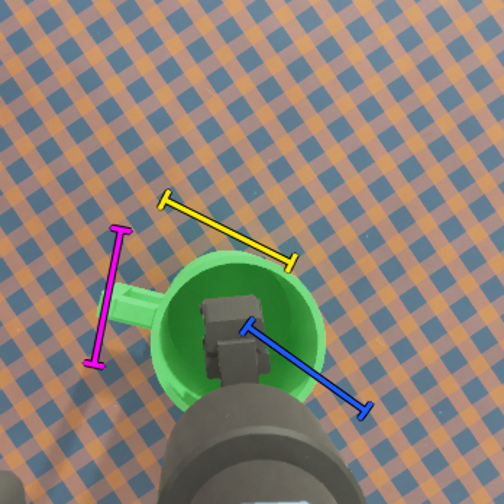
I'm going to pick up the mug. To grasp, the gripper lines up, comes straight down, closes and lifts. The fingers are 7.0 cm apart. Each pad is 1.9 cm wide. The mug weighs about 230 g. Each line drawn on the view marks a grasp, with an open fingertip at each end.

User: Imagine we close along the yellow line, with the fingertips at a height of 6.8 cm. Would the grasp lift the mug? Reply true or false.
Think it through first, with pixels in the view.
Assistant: Open fingertips: [164, 199] and [291, 263]
Way in: a finger hits the mug at [294, 276].
Answer: false
